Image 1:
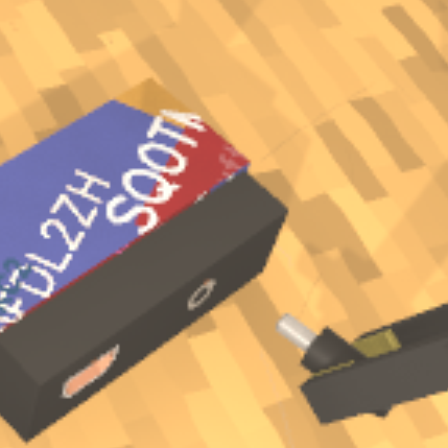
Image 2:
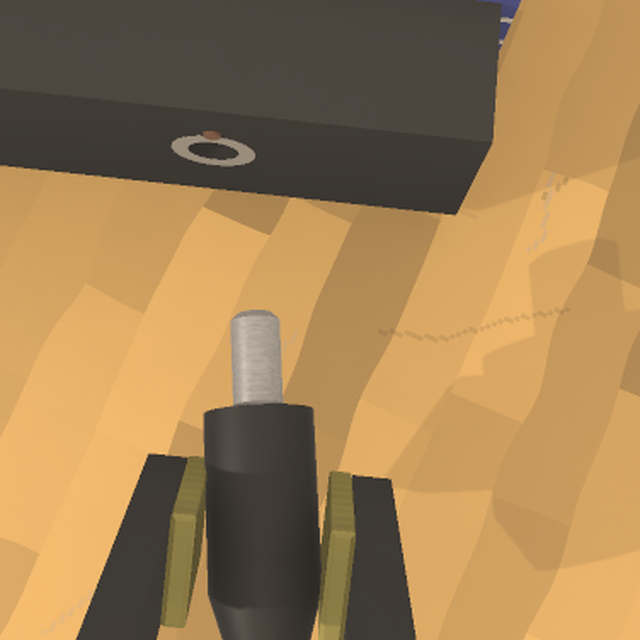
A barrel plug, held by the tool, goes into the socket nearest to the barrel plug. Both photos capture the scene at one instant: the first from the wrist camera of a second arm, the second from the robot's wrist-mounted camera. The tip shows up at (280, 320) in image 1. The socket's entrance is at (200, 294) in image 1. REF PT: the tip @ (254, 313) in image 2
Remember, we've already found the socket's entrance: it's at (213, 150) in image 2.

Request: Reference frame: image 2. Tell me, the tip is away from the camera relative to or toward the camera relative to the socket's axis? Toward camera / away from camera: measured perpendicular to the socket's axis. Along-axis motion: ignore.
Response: Toward
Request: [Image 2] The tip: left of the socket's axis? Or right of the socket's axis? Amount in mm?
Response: Right, 7 mm
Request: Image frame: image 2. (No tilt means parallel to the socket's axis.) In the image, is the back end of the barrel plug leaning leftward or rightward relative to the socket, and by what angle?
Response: Rightward, 9°
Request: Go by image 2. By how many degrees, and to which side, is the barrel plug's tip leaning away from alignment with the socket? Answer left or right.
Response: 9 degrees, left
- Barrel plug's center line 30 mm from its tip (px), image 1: (371, 389)
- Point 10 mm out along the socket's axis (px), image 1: (227, 319)
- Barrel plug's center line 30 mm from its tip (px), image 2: (265, 592)
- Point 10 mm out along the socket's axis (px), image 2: (203, 230)
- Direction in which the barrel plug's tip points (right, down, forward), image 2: [-0.05, -0.96, 0.28]
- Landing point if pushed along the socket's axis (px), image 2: (274, 140)
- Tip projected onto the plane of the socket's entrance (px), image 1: (224, 267)
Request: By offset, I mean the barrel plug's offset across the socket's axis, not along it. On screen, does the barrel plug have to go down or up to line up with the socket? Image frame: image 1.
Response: Down
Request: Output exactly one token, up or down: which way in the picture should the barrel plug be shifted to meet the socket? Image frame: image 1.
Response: down
